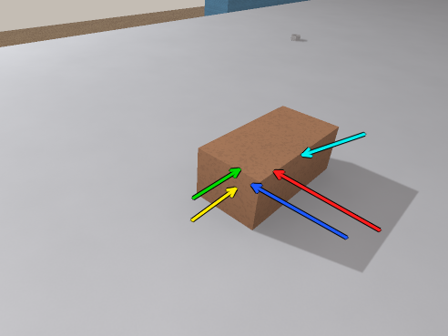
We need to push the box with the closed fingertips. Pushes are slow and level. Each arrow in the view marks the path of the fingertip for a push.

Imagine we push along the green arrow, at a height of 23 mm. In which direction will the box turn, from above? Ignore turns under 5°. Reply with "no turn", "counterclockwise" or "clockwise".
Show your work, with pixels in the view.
The push goes from (193, 198) to (239, 169).
In the view, it goes mostly right.
The center of mass is at (269, 159). Projected to the push's height, it's at (271, 149).
The push's line passes through the center of mass.
Pushing right, through the center of mass, slides it with almost no turn.
Answer: no turn
